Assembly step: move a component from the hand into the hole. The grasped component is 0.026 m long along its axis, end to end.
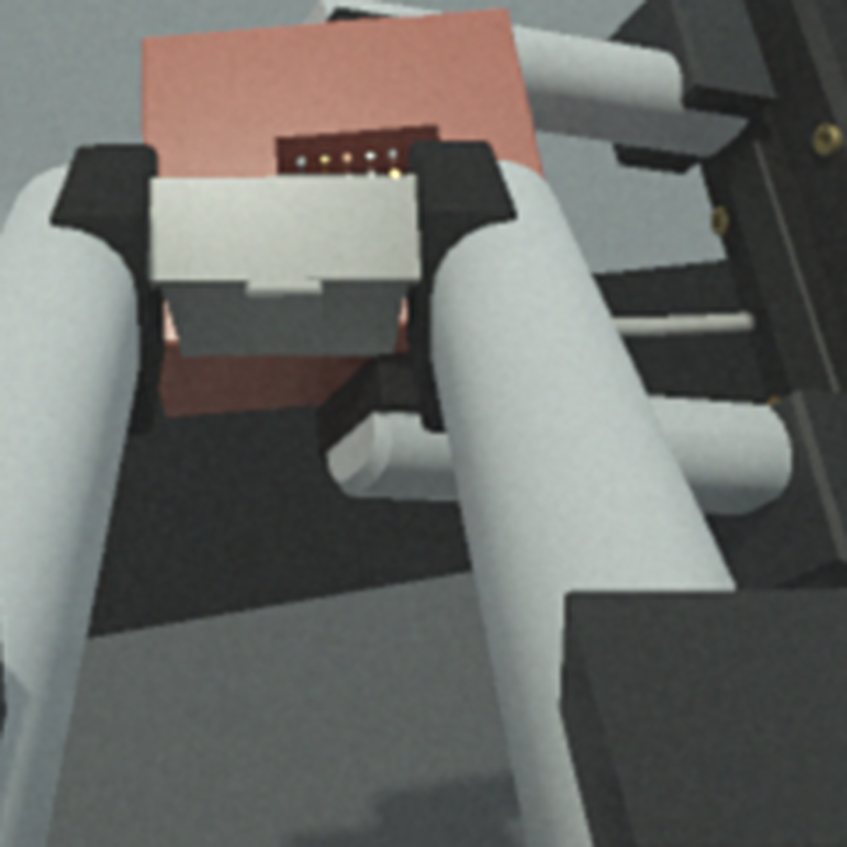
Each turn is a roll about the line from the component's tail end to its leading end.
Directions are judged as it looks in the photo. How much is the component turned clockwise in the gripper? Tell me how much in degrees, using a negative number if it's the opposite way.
0
